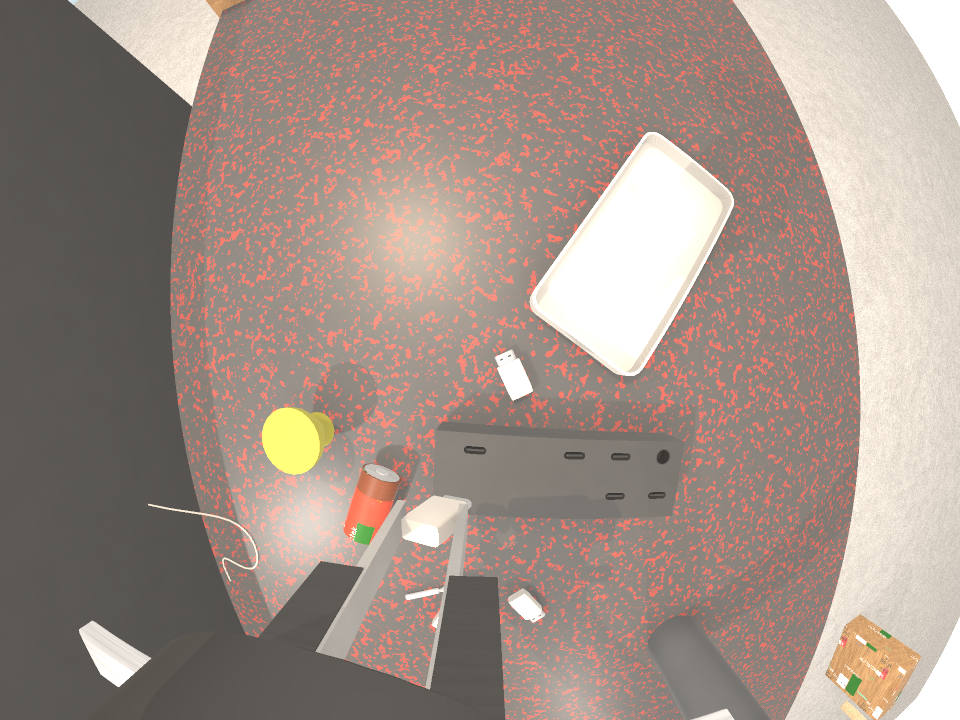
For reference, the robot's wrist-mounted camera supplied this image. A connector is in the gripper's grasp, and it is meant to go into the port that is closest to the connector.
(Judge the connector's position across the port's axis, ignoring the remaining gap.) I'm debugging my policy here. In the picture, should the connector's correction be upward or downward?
Upward
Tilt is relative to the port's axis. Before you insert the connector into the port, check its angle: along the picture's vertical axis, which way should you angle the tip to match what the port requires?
Down
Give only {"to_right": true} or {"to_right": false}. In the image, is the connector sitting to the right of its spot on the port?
{"to_right": false}
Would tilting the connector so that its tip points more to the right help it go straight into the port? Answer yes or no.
no
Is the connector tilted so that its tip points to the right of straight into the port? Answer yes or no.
yes
